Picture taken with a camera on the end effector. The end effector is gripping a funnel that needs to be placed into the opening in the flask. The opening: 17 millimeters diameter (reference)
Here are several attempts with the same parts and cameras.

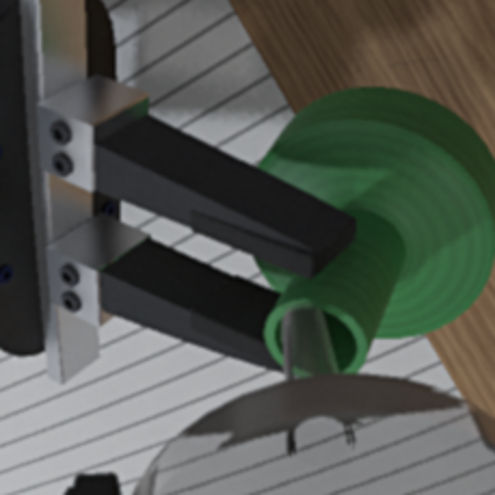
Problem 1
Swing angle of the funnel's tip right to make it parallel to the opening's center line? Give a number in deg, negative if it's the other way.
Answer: 13

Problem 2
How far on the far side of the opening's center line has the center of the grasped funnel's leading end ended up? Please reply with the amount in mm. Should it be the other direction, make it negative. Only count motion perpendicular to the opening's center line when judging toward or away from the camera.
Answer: -6.3
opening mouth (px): [315, 342]

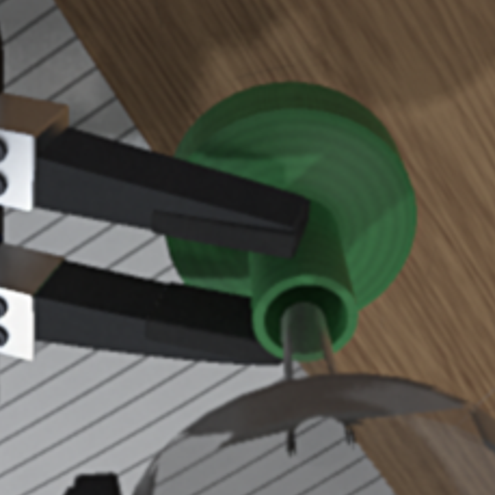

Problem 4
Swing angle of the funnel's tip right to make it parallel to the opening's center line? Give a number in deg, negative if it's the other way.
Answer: 0

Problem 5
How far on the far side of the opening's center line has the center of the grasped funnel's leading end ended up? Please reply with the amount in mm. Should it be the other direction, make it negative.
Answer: -4.8
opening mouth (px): [306, 319]

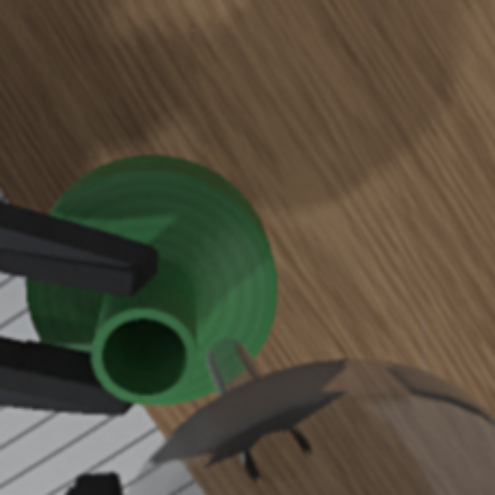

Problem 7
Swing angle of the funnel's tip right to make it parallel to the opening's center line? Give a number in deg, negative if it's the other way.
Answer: 7

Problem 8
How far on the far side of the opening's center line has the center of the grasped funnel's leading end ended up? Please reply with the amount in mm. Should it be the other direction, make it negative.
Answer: -3.0
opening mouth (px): [144, 357]

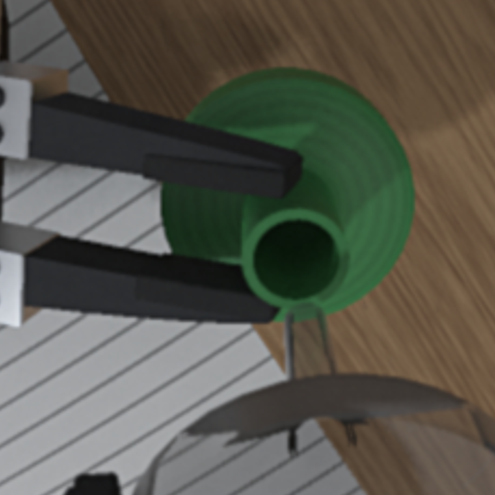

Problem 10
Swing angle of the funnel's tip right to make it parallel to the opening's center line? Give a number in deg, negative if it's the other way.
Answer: 0

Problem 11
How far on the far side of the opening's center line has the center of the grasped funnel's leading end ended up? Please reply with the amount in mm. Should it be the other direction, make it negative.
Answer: 10.4
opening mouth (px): [296, 259]

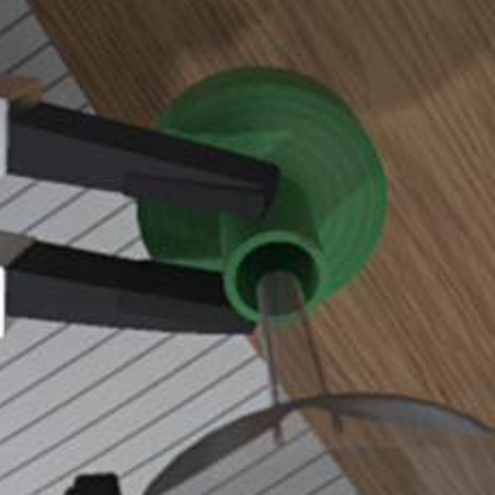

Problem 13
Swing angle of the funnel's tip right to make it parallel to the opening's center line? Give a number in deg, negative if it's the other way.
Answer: 0

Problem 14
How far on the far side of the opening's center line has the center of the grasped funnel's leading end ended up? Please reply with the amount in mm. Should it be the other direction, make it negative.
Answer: -2.8
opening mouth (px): [277, 279]

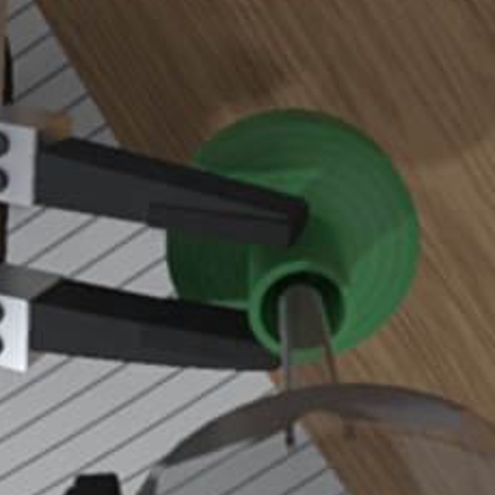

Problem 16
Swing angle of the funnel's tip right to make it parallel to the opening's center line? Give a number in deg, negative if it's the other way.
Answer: 0

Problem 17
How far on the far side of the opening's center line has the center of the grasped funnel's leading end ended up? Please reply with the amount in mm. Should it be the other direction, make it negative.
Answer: -3.3
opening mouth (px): [302, 310]
